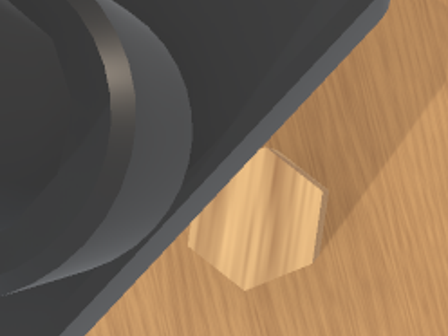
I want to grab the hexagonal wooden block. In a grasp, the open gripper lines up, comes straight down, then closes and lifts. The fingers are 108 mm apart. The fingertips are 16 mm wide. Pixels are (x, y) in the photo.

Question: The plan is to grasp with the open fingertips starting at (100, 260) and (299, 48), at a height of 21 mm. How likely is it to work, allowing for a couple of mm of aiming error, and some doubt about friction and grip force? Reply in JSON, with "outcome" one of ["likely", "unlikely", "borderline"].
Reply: {"outcome": "unlikely"}
